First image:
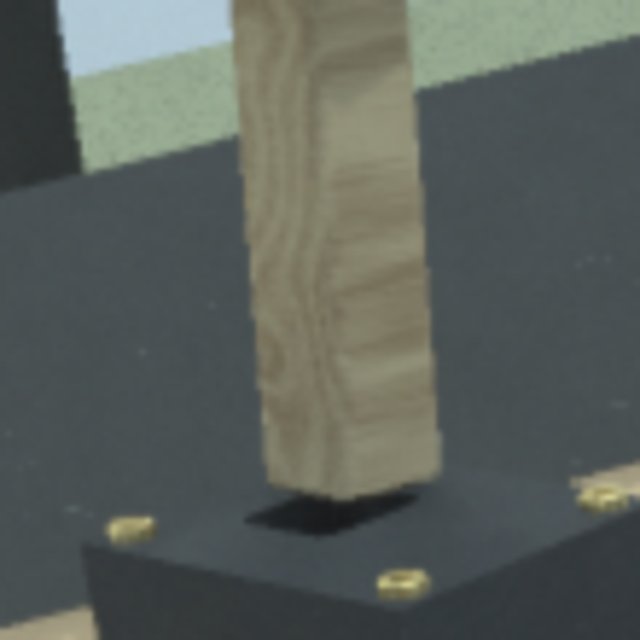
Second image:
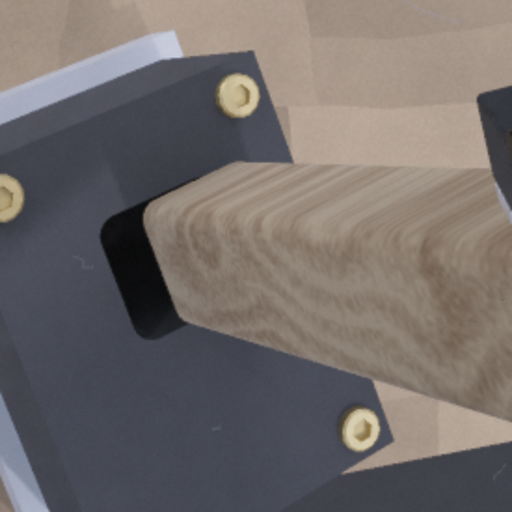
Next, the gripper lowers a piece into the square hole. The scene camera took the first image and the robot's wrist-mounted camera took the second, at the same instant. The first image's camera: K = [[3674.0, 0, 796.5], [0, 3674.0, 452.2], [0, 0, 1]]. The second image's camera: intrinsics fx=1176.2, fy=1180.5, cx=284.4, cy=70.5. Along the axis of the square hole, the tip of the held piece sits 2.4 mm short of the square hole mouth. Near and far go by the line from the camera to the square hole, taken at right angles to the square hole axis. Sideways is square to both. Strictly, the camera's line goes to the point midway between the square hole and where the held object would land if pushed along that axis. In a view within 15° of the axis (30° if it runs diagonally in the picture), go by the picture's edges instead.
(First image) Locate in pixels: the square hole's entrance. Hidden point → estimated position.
(331, 509)

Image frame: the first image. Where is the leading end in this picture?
(354, 482)

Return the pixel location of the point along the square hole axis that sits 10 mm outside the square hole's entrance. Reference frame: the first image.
(321, 444)

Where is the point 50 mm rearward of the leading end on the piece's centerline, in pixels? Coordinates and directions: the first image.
(329, 144)

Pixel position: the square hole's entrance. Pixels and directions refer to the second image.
(177, 257)

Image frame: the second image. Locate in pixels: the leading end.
(213, 240)

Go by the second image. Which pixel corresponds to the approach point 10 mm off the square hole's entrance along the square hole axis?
(200, 266)

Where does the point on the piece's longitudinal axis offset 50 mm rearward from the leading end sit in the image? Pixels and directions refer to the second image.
(405, 271)

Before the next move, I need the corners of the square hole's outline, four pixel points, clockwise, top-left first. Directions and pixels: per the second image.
(93, 224), (211, 170), (256, 289), (141, 347)

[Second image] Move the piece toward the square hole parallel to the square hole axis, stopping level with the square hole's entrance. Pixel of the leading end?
(207, 239)

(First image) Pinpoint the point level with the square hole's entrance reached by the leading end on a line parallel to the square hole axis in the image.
(357, 497)

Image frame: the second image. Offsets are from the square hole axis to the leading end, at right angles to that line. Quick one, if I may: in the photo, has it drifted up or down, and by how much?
Up, 4 mm

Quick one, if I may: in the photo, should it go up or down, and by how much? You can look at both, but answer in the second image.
Down, 4 mm

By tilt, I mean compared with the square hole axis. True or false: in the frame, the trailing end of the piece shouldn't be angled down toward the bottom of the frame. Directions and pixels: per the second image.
False

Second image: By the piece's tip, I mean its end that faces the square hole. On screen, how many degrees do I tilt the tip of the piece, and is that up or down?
3°, up

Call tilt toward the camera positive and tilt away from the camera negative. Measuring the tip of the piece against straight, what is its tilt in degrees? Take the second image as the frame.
+4°

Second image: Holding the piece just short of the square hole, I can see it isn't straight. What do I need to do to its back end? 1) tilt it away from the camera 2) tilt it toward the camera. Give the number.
2

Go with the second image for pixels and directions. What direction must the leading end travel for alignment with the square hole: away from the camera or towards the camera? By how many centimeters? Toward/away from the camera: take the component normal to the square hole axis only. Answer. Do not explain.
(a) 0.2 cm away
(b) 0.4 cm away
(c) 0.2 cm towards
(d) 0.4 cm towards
d

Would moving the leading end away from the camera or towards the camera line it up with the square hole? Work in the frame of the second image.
towards
